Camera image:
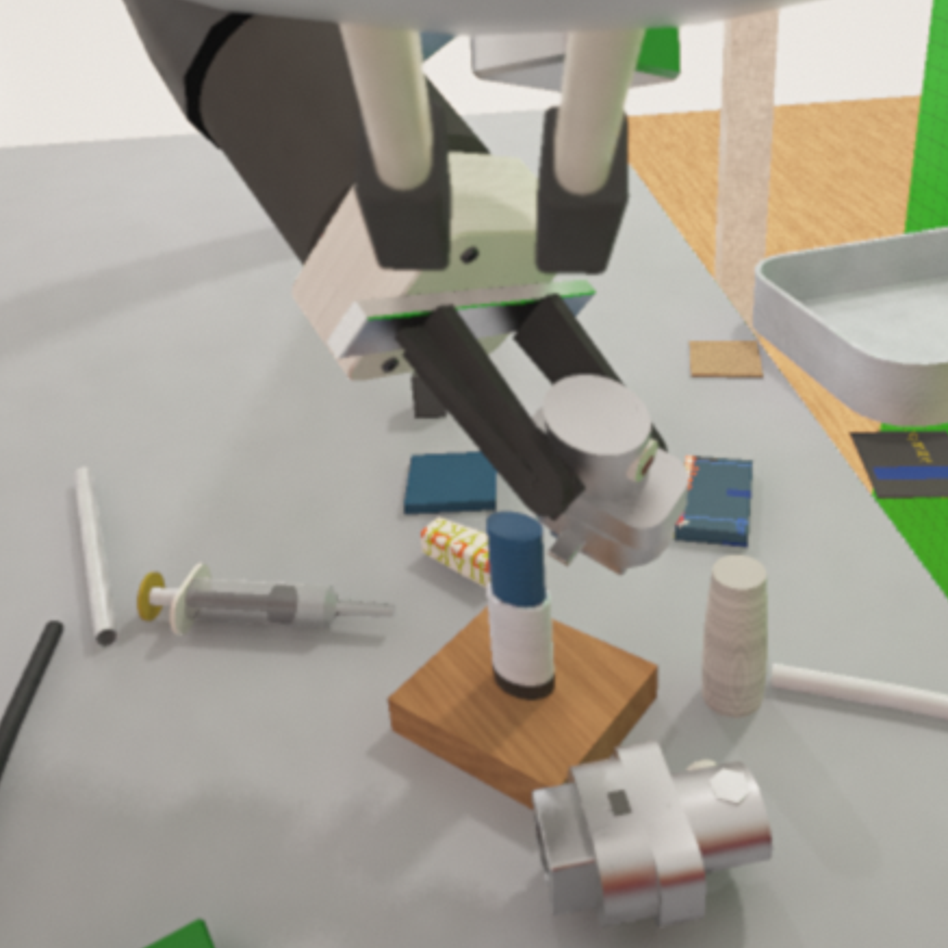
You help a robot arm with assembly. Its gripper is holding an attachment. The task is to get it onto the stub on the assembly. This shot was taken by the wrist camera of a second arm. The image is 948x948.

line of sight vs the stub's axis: 54°

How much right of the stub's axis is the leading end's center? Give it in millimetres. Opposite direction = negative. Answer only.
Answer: +23.9

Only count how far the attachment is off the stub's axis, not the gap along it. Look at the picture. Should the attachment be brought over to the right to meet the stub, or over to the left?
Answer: left

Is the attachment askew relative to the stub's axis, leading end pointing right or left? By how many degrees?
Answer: 2° right

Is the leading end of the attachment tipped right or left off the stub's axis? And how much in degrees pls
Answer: 2° right

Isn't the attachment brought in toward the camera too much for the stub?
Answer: Yes
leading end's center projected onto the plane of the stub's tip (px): [602, 547]
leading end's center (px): [602, 530]
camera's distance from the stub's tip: 28.9 cm
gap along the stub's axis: 5.6 mm
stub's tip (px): [514, 525]
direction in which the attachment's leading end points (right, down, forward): [0.08, 0.62, 0.78]

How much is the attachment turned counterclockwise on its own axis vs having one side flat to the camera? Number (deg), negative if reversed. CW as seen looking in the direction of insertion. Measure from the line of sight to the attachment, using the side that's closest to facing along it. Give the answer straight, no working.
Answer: -35

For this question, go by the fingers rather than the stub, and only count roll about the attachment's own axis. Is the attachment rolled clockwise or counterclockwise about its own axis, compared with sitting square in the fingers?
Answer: counterclockwise
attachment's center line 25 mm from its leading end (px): [599, 481]

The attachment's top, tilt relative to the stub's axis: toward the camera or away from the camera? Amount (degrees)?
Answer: 25° toward
